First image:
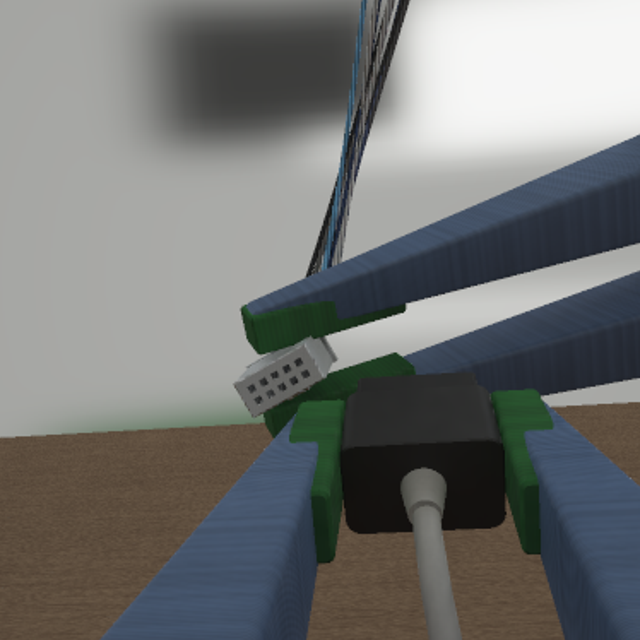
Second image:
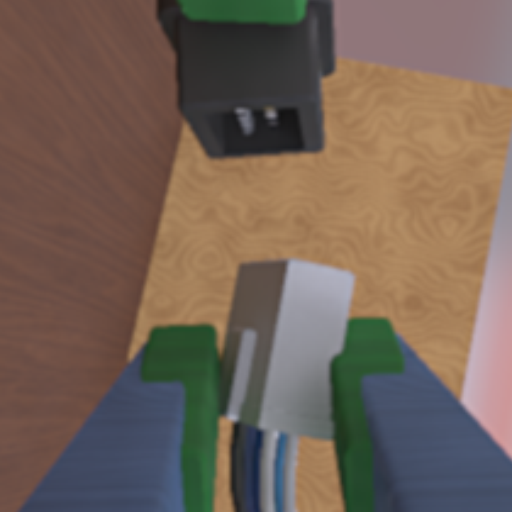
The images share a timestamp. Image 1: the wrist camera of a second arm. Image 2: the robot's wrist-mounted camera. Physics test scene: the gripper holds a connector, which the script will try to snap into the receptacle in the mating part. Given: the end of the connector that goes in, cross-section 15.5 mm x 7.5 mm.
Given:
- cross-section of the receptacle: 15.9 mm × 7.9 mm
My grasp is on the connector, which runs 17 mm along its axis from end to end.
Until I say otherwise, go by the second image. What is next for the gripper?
Swing the connector's back end 14° right, pivoting on its leading end. Roll it 26° counterclockwise, as seen from its back end. Shift the connector 3 mm left and 25 mm towards the camera. Then push it straight in.
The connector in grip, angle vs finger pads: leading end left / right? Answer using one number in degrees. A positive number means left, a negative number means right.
-14
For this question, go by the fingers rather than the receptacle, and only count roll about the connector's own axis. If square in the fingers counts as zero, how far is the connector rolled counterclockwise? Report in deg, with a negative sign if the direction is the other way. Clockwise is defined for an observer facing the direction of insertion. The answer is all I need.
-22
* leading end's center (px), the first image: (278, 381)
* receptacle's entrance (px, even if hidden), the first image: (418, 405)
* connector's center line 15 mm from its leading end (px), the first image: (291, 364)
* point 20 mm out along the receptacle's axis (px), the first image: (414, 355)
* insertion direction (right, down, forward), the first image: [-0.04, 0.32, -0.95]
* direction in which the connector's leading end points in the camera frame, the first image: [-0.05, 0.09, -0.99]
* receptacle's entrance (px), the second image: (257, 133)
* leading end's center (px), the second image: (294, 266)
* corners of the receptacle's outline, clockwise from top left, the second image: (202, 113), (297, 106), (305, 150), (224, 155)
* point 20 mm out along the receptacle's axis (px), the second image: (268, 359)
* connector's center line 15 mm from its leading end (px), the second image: (268, 403)
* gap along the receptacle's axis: 9 mm
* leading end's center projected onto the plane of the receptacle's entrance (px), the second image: (289, 186)
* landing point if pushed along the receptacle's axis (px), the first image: (271, 405)
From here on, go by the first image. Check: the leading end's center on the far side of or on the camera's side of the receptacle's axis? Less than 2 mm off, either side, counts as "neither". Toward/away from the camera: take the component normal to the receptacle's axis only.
far side
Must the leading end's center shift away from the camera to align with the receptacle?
no
